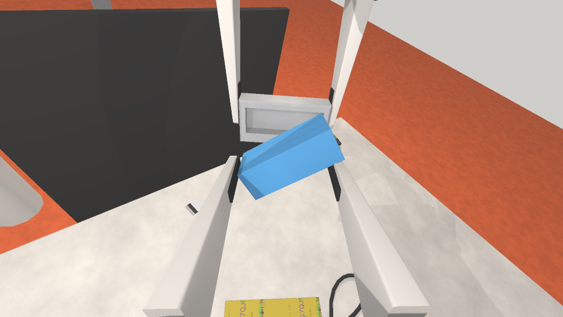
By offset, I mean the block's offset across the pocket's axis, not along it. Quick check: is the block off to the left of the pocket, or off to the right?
It's off to the right.
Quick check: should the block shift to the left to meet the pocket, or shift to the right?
It should shift to the left.
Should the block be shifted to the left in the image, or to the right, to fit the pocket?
It should be shifted to the left.
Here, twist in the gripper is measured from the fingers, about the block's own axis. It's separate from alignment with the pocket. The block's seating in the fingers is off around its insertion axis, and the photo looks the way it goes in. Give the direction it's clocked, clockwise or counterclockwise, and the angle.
counterclockwise, 27.4°
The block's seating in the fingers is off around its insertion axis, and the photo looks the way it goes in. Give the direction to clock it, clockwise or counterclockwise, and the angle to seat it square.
clockwise, 27.4°
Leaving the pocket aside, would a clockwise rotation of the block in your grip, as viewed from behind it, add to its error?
No
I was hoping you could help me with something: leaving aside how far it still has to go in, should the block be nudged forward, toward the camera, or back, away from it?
forward
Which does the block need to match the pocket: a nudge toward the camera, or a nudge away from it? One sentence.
It needs a nudge toward the camera.
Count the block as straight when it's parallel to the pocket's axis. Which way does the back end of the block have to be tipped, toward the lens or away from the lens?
Away from the lens
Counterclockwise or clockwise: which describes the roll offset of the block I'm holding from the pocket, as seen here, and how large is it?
Counterclockwise, 32.7°.
